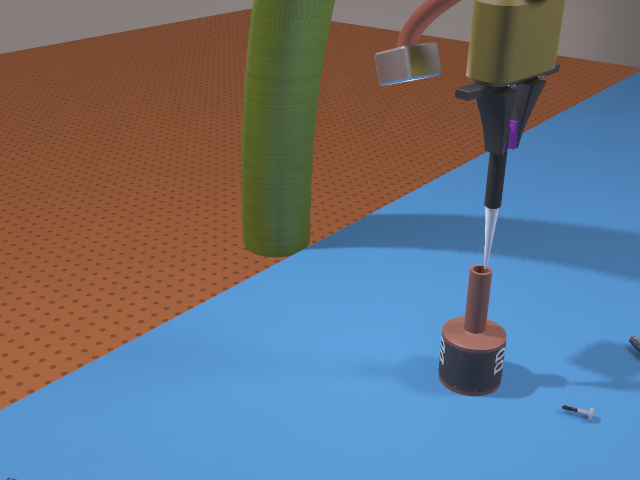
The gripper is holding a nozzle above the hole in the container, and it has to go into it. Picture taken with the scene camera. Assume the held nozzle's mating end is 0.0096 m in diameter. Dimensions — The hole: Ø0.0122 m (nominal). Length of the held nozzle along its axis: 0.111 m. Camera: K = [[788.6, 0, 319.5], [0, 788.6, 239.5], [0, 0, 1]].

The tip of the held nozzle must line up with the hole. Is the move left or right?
Left

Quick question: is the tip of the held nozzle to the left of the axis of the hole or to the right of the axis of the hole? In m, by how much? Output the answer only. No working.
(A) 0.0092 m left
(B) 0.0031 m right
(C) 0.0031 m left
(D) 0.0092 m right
B

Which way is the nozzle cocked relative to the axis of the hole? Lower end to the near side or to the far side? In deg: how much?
0.0°

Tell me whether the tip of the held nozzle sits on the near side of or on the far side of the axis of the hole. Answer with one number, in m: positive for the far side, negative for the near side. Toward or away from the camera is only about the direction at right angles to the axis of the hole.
-0.0017

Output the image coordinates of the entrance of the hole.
(481, 269)

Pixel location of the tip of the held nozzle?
(485, 268)

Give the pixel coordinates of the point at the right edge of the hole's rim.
(489, 270)

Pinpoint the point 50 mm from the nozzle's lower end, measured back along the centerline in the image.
(492, 206)

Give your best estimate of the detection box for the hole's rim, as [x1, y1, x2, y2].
[472, 265, 489, 273]

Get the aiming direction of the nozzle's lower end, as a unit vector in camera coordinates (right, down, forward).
[-0.01, 0.90, 0.43]

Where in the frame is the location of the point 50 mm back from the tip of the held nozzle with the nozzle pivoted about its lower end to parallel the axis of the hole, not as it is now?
(492, 206)

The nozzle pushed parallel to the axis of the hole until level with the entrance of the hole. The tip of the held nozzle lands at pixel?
(485, 271)
